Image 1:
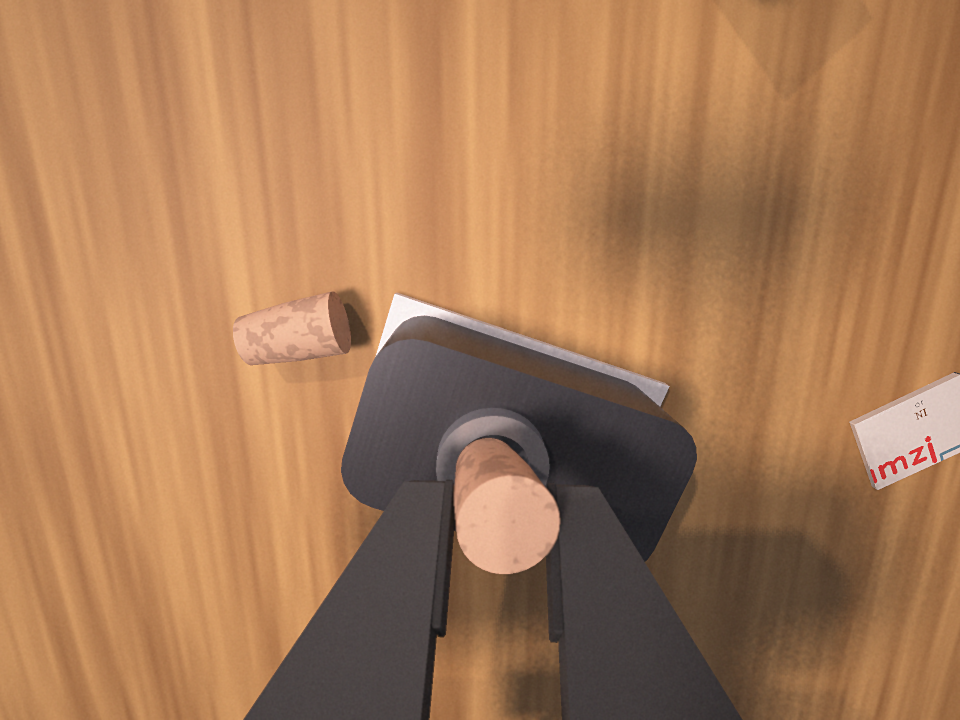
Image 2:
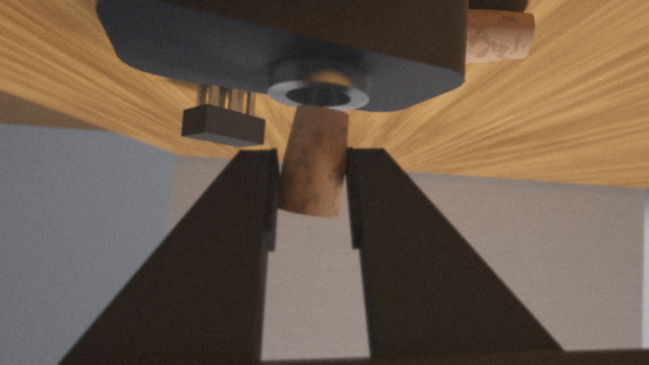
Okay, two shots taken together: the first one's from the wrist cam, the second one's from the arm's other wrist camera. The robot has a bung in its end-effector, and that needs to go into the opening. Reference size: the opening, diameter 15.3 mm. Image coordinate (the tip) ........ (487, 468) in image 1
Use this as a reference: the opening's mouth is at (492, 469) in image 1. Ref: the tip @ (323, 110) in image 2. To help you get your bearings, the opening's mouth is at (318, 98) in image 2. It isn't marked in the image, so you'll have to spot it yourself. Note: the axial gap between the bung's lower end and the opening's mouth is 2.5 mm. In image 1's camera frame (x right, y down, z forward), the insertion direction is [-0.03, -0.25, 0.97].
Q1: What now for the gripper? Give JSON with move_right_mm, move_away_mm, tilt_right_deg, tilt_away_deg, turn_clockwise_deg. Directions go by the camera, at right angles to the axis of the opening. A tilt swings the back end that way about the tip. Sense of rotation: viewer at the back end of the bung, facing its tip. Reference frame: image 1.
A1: {"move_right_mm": 1.2, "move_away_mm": 1.7, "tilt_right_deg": -6, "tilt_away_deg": 6, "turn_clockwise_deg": 0}
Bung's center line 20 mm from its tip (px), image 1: (504, 513)
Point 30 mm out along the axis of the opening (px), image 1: (505, 566)
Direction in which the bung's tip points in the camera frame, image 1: [-0.12, -0.14, 0.98]
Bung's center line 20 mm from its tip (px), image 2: (309, 194)
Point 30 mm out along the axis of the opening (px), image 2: (309, 227)
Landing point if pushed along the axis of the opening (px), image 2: (323, 100)
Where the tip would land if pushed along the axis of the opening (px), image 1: (486, 462)
